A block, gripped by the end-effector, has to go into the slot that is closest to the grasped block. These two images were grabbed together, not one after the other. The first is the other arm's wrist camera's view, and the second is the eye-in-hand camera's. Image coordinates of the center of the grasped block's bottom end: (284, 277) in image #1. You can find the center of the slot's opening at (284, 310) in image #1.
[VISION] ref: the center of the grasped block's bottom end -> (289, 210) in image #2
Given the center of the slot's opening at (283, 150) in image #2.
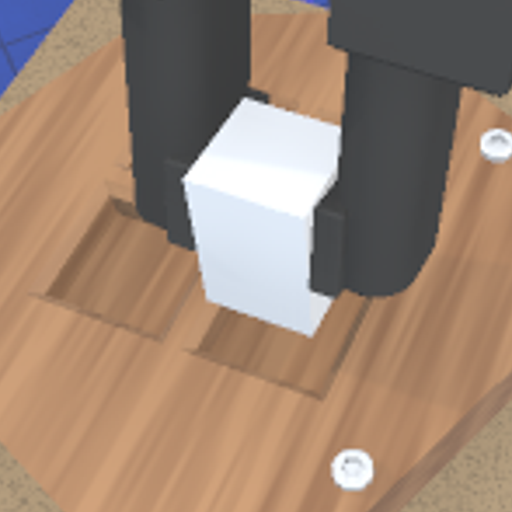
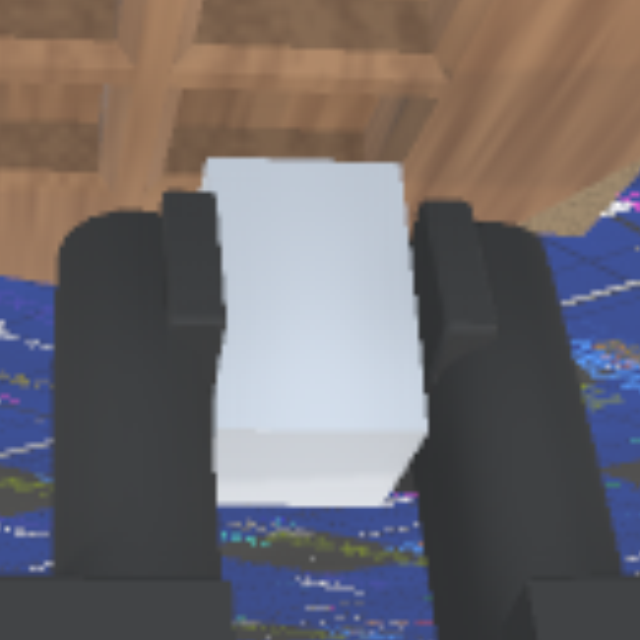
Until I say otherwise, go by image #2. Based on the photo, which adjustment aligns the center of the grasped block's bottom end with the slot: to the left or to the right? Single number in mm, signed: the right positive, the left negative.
-0.3
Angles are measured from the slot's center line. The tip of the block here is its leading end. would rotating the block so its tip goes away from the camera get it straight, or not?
no
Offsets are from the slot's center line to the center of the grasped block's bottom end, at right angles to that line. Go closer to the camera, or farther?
Farther.
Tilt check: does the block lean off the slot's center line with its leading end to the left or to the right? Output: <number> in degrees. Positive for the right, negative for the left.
-1
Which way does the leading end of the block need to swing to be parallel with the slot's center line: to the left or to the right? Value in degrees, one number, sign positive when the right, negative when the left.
1
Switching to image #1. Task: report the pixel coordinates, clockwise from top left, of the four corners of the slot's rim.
(253, 238), (371, 277), (318, 388), (194, 344)
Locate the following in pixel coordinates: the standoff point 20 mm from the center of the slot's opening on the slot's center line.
(269, 250)
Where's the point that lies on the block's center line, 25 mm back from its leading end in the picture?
(274, 175)
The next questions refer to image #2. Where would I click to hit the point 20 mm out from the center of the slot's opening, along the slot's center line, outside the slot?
(290, 325)
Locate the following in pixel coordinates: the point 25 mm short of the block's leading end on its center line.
(302, 430)
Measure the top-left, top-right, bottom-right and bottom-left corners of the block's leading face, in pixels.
(207, 156), (400, 163), (361, 259), (186, 253)
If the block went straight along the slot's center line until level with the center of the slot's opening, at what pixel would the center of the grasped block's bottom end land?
(286, 141)
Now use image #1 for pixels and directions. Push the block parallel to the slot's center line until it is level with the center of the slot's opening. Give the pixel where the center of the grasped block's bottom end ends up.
(289, 300)
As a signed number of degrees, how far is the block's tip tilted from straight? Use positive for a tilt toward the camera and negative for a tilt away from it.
+7°
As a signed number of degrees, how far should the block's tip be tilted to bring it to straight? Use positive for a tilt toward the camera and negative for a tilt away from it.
-7°
